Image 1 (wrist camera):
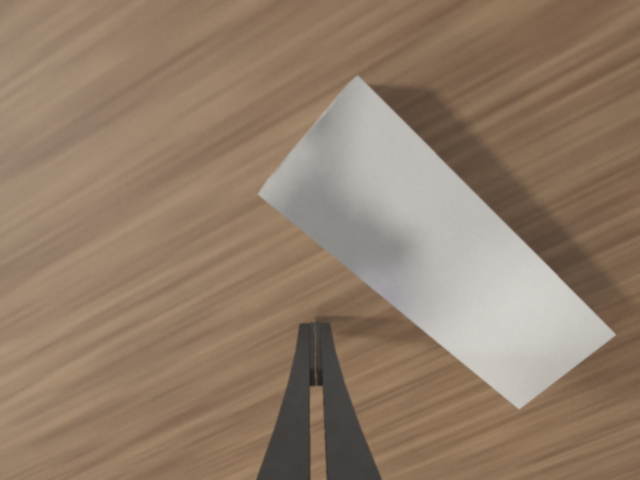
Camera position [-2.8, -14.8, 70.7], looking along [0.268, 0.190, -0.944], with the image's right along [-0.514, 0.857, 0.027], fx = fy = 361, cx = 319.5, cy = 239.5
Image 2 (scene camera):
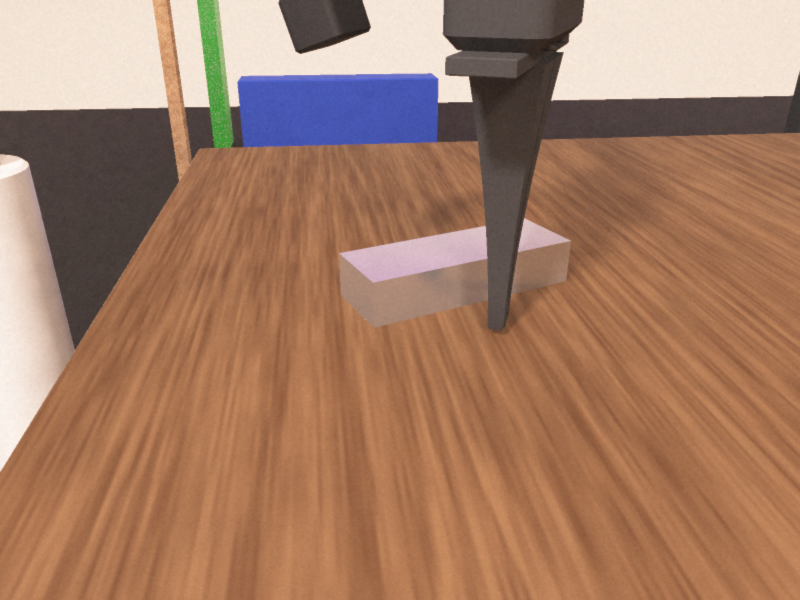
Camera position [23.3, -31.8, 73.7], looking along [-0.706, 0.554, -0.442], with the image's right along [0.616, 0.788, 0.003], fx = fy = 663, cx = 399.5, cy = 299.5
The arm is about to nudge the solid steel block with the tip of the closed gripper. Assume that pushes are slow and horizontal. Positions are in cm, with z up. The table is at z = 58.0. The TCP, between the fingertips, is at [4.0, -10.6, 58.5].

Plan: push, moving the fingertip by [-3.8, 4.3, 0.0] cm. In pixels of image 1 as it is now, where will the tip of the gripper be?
[459, 304]

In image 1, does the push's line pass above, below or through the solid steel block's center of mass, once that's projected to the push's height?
Below it

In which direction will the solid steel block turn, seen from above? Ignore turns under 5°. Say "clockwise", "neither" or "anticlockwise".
anticlockwise

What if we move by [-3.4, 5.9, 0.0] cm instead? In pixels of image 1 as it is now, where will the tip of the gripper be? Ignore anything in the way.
[484, 329]
